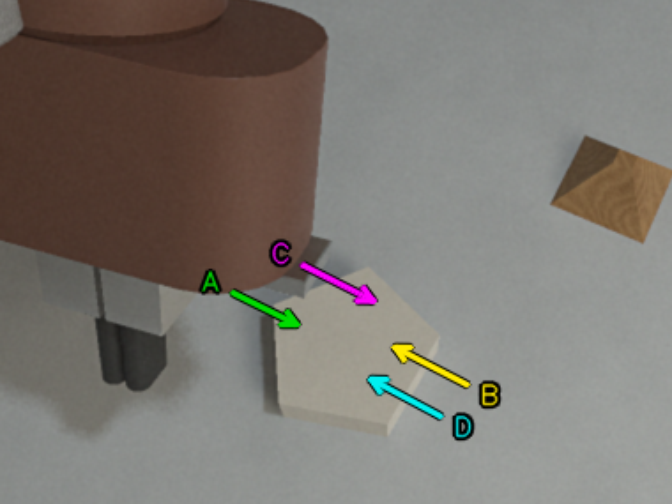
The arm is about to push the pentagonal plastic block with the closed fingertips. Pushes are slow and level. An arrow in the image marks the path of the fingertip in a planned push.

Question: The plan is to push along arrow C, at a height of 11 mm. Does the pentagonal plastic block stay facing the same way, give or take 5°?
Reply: No.
